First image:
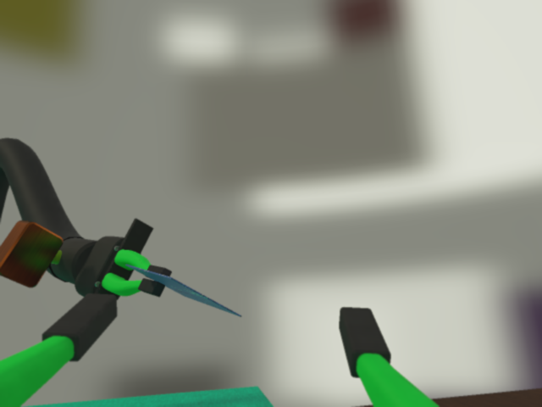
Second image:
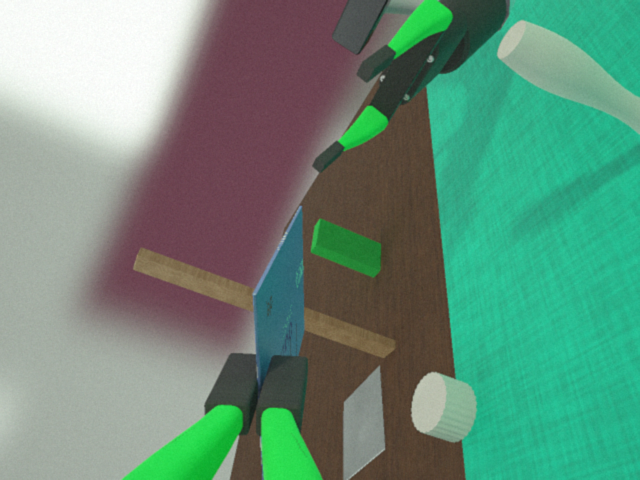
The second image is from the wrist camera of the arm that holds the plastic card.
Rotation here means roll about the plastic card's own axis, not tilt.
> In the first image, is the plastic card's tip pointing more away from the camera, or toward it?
toward
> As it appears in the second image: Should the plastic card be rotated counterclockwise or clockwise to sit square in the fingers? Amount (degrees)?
2° clockwise
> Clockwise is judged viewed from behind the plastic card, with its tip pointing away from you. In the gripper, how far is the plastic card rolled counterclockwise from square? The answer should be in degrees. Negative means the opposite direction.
2
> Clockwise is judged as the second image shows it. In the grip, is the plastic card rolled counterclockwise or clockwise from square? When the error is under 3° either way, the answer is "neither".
neither
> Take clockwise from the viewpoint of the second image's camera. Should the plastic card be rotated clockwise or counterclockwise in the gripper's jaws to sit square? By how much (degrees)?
2° clockwise
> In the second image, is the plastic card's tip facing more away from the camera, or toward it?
away
